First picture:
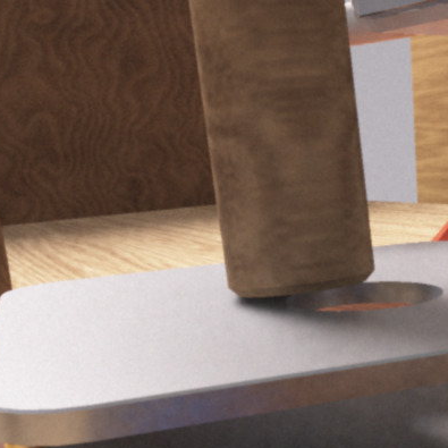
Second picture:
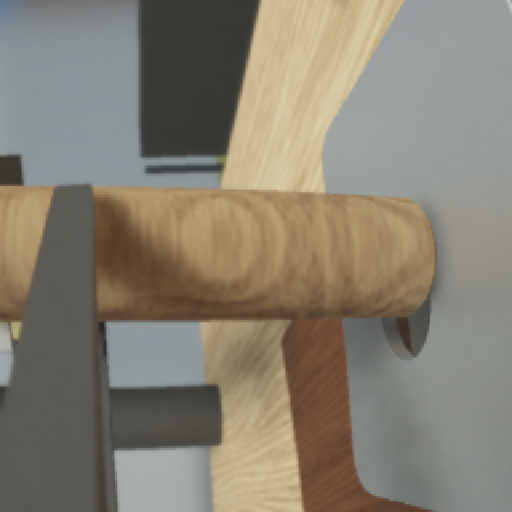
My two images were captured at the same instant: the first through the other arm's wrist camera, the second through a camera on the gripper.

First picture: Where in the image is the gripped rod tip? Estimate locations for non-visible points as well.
(302, 287)

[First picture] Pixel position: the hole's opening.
(364, 294)

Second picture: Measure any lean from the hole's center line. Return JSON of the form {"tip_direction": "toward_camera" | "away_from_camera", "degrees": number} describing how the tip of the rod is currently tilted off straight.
{"tip_direction": "away_from_camera", "degrees": 4.8}

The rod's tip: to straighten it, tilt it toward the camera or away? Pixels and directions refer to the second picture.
Toward, by 4.8°.

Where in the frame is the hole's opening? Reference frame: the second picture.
(403, 302)

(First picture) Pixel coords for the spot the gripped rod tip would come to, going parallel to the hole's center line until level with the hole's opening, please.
(303, 294)

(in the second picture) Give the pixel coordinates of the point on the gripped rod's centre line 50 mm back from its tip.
(190, 254)

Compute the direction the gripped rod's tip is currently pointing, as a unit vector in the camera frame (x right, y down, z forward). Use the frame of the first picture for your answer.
[0.12, 0.98, 0.13]

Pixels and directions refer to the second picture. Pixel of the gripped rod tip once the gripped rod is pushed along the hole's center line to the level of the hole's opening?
(412, 257)

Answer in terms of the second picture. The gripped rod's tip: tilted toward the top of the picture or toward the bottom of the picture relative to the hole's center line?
Down

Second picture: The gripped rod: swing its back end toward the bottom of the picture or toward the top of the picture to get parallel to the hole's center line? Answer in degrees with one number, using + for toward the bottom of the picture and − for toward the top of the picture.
2.5

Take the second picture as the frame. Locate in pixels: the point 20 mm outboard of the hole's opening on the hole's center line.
(324, 307)

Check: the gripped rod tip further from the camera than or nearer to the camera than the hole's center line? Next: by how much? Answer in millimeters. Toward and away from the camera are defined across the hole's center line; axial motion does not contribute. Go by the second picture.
Nearer, 6 mm

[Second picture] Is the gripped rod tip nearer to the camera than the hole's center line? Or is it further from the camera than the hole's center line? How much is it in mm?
Nearer, 6 mm

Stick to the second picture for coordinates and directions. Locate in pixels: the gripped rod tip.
(407, 257)

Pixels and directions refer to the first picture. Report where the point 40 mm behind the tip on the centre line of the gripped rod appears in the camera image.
(274, 59)
